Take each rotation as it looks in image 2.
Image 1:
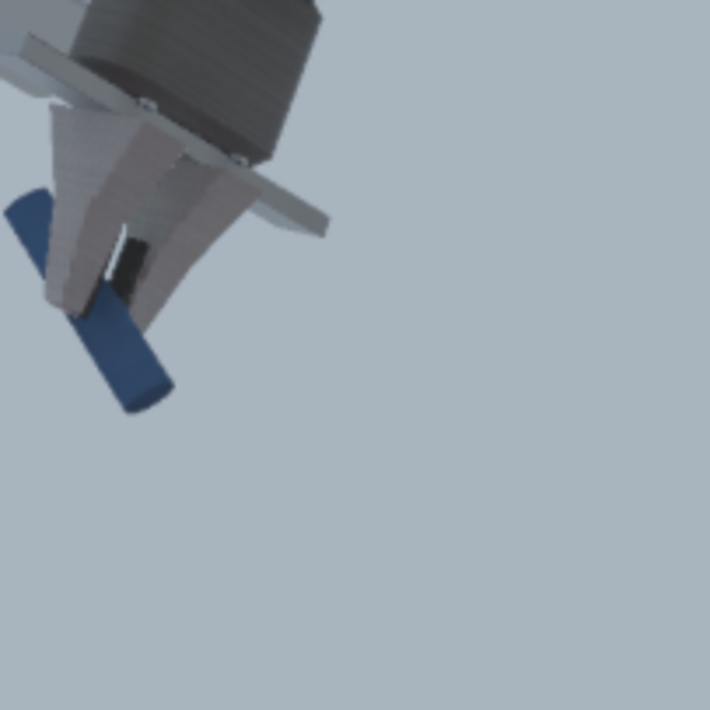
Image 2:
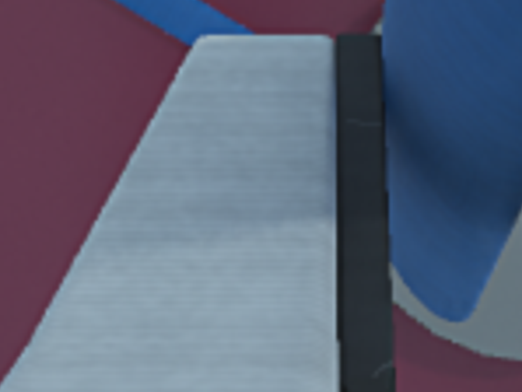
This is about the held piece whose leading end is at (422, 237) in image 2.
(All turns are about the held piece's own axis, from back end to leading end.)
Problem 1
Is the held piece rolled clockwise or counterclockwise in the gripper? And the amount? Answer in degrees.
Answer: 26 deg counterclockwise
